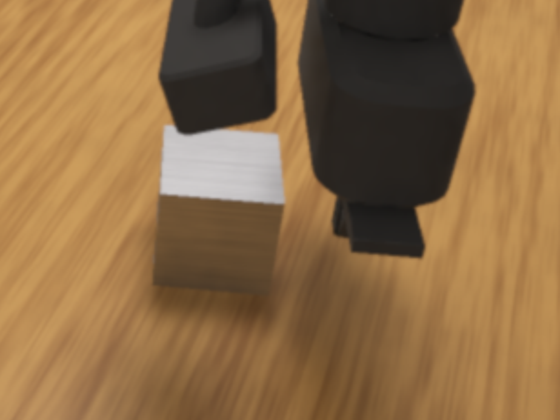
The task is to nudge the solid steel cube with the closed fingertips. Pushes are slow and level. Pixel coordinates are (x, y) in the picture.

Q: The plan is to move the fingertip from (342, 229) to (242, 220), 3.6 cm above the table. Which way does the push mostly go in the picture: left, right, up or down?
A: left

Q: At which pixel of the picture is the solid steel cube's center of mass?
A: (215, 208)

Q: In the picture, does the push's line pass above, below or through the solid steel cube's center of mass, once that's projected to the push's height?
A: Below it

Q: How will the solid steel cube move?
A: It slides, and turns clockwise by about 15° (seen from above).
